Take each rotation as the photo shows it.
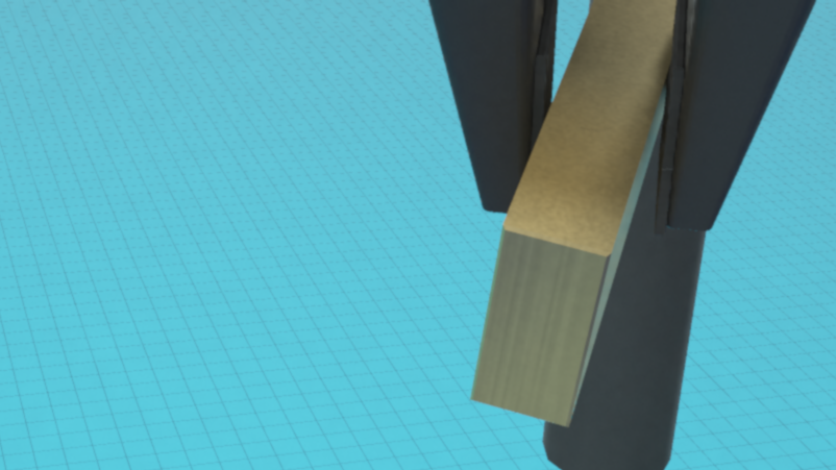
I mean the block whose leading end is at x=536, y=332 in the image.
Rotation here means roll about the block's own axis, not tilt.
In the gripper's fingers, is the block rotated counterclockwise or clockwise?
clockwise

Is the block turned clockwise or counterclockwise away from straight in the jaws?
clockwise
